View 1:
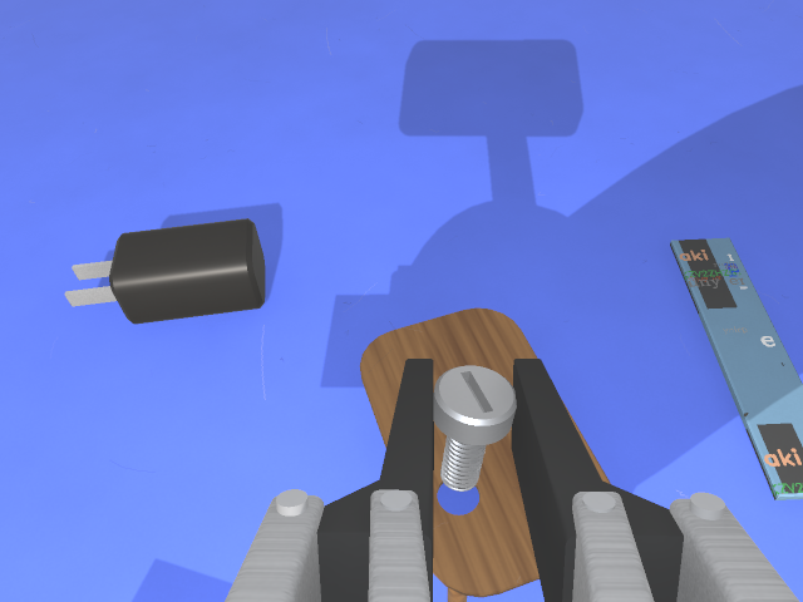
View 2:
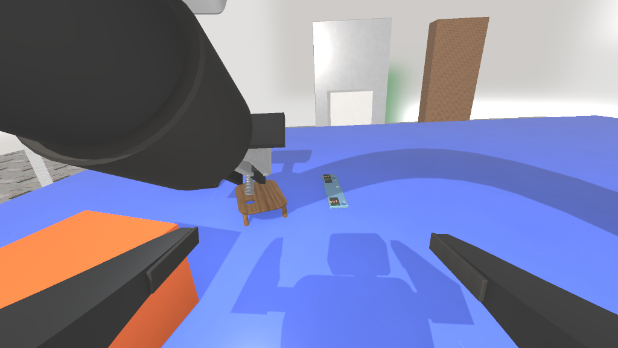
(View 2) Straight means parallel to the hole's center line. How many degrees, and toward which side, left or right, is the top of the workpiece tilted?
10 degrees, right
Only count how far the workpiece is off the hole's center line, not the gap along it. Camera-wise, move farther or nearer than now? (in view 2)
Nearer
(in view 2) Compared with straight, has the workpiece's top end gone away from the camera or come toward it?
Away
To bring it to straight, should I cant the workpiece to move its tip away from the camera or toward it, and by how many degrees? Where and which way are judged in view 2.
Tip away from the camera, 10°
